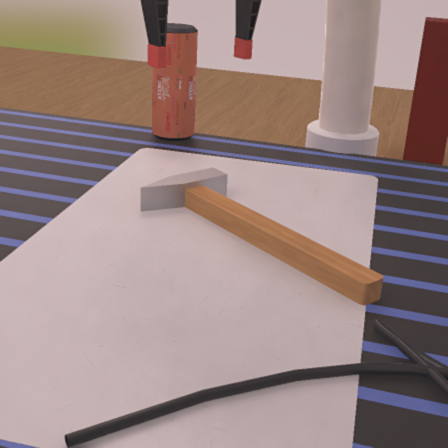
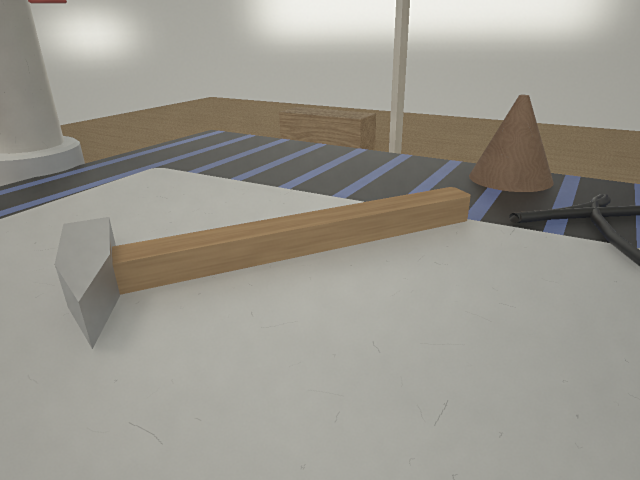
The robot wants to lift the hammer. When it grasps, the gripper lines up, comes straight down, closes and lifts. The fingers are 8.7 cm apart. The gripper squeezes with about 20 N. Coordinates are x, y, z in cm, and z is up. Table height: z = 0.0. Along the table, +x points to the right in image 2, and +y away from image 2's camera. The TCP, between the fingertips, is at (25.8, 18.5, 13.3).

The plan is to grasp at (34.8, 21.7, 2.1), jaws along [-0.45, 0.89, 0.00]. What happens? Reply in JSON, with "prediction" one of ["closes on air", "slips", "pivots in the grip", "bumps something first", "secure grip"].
{"prediction": "closes on air"}
